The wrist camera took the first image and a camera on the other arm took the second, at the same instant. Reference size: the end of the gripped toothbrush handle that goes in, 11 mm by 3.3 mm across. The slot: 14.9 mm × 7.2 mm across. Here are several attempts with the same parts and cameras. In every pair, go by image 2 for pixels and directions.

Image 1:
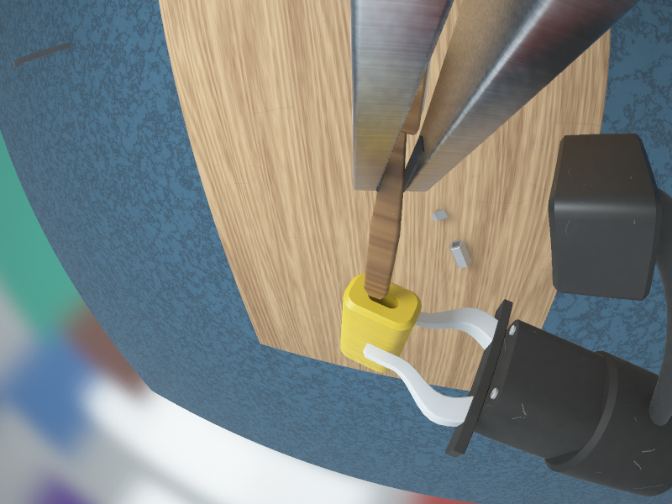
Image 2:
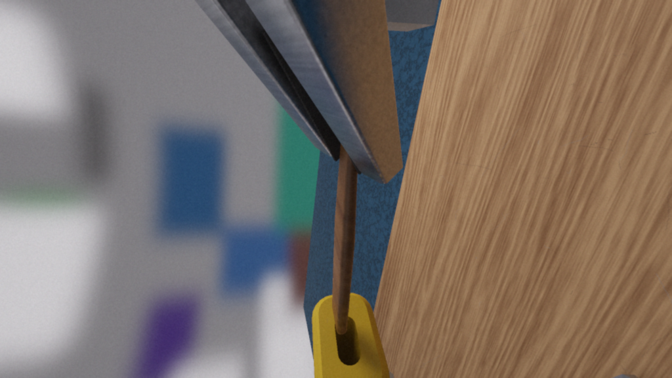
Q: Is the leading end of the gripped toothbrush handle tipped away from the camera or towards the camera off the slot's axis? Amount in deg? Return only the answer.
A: Towards, 3°

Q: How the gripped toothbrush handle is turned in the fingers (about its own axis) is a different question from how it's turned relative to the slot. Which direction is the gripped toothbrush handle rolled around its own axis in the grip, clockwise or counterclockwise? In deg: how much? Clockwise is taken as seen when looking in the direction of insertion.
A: Clockwise, 25°

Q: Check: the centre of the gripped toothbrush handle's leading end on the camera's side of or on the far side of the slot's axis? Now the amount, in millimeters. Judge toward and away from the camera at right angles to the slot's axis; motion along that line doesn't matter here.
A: Far side, 3.2 mm
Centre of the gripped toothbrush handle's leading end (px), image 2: (338, 324)
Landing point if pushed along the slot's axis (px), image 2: (338, 328)
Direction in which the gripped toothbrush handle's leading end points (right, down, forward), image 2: [-0.03, 0.88, 0.48]

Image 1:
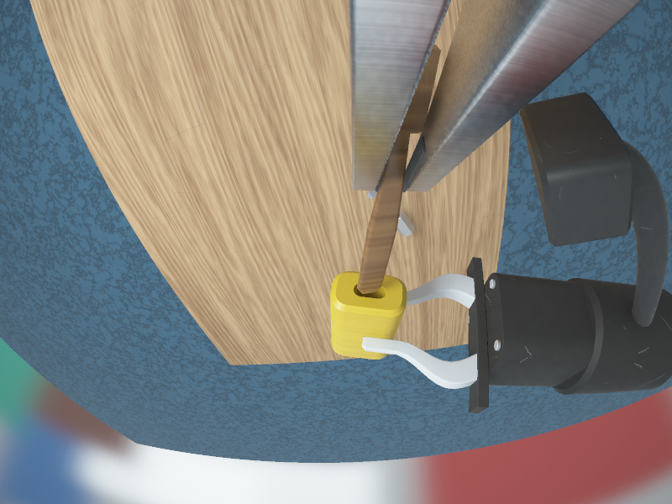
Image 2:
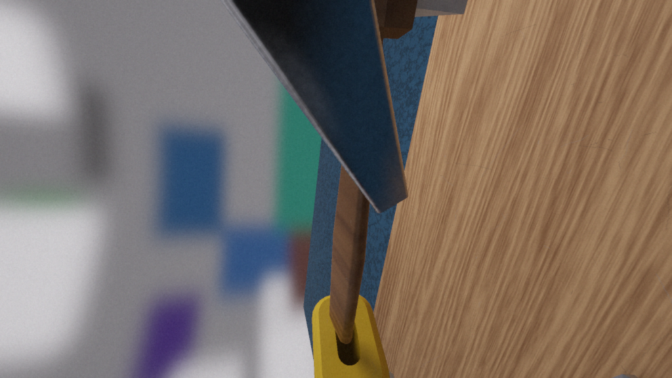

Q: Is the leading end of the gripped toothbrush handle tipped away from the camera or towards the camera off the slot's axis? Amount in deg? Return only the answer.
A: Away, 2°

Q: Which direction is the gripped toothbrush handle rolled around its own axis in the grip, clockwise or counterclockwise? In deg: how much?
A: Counterclockwise, 11°

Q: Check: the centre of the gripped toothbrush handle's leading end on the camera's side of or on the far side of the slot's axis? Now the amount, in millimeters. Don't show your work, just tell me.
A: Far side, 0.4 mm
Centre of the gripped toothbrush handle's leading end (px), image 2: (339, 331)
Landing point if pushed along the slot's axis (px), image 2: (339, 337)
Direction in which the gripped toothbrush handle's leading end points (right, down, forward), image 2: [-0.04, 0.83, 0.55]

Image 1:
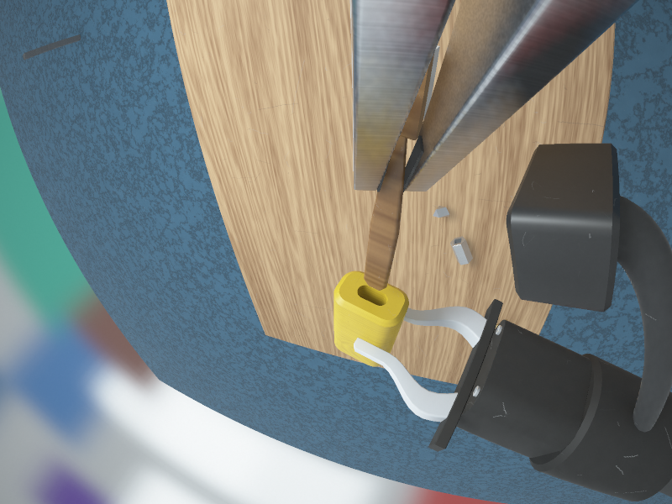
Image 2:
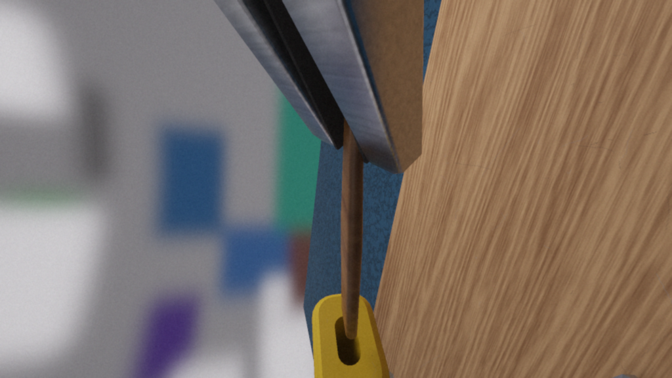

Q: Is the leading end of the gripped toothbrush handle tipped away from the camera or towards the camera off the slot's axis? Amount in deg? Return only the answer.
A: 0°

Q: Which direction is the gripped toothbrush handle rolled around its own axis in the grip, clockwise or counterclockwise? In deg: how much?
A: Clockwise, 30°

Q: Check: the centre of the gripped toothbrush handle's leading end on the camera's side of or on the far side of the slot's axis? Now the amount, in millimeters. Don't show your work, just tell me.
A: 0.0 mm
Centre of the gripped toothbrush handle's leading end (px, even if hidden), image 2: (348, 326)
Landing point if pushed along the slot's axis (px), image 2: (348, 338)
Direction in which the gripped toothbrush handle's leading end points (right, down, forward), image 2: [0.02, 0.85, 0.52]
